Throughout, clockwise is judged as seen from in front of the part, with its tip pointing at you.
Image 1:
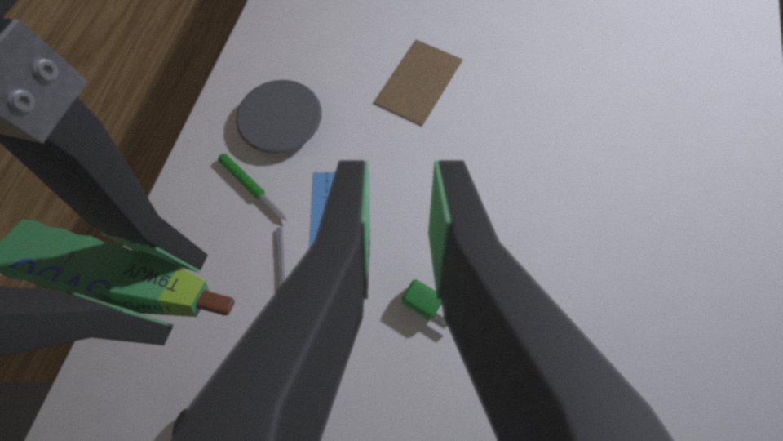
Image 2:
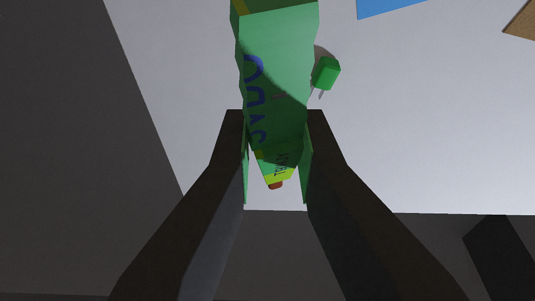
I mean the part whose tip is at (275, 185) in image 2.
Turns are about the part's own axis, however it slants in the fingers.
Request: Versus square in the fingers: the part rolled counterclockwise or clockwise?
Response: clockwise
